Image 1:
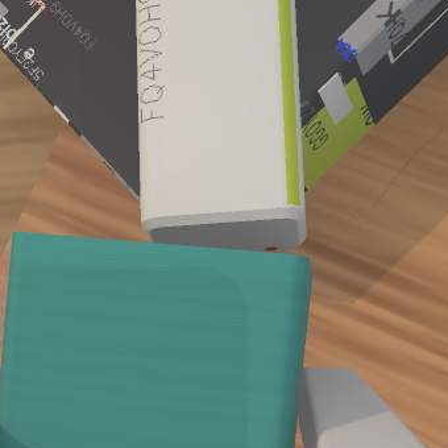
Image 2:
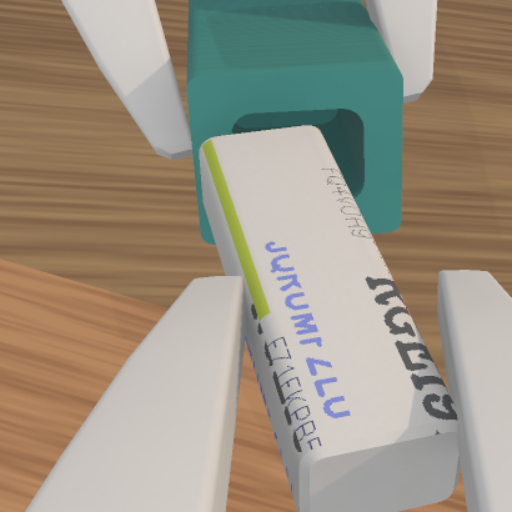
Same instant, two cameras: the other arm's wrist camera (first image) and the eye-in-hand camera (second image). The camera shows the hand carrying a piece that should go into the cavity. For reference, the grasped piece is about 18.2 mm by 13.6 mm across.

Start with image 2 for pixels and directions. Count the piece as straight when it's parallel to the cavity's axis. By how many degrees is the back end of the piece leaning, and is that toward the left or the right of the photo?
7°, toward the right.

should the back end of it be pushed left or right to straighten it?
left

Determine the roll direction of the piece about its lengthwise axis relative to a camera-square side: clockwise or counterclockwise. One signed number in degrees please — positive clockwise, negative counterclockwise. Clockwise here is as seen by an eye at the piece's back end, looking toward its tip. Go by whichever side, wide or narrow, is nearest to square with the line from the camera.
+16

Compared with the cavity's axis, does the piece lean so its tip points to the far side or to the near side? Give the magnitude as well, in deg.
Near side, 12°

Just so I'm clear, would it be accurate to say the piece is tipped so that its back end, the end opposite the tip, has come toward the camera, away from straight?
No

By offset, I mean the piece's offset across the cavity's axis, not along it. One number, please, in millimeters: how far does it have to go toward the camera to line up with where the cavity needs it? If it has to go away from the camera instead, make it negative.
-0.7 mm

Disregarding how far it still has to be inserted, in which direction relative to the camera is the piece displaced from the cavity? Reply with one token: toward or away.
toward

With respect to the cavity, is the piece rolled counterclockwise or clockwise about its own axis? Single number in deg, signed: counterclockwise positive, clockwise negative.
0

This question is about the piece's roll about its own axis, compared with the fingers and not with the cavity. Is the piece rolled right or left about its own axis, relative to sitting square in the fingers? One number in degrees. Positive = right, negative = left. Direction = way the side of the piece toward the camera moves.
+3

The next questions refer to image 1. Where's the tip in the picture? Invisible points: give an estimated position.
(225, 238)

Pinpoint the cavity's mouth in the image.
(173, 255)

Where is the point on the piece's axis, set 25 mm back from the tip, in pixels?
(218, 35)

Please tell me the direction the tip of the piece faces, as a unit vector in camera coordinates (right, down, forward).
[0.02, 0.99, -0.16]

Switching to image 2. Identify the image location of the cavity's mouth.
(299, 159)

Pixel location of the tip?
(261, 167)

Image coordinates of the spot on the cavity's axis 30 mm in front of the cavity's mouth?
(319, 250)

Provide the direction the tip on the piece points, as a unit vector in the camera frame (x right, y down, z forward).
[-0.29, -0.65, 0.70]

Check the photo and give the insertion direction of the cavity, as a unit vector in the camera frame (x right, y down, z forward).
[-0.15, -0.51, 0.85]

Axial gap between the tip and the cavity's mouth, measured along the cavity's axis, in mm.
2.3 mm

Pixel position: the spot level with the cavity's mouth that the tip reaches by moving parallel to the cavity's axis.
(260, 161)

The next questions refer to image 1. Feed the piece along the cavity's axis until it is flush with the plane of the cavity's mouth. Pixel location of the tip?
(223, 259)

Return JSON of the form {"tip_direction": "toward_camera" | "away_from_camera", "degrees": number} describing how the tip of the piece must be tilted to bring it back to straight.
{"tip_direction": "away_from_camera", "degrees": 12}
